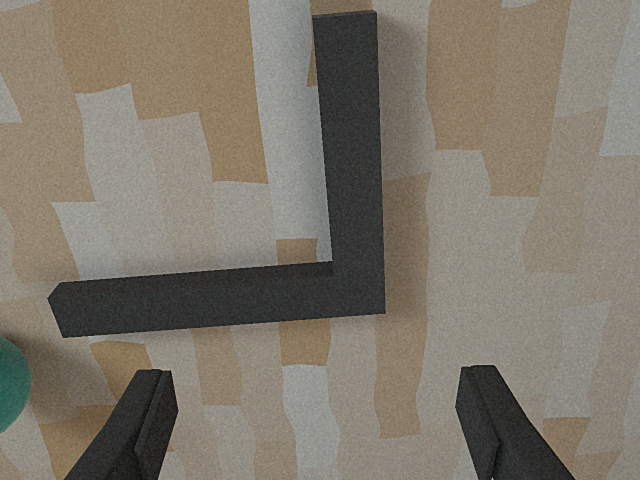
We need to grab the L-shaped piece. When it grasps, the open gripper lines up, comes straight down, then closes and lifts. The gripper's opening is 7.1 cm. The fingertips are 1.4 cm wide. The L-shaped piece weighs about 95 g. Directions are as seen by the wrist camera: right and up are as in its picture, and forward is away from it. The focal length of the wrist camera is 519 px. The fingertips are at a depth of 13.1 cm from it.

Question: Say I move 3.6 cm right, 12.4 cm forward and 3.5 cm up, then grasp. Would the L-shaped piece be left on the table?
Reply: No

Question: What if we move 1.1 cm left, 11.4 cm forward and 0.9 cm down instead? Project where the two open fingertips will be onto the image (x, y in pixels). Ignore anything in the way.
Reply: (219, 338) and (369, 336)

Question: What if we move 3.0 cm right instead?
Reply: (295, 390) and (577, 386)

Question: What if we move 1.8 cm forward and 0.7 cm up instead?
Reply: (193, 346) and (440, 343)

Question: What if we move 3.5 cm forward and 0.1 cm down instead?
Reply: (205, 362) and (428, 359)

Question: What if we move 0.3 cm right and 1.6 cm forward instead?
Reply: (201, 373) and (452, 370)

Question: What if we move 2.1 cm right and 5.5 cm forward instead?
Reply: (276, 345) and (475, 343)
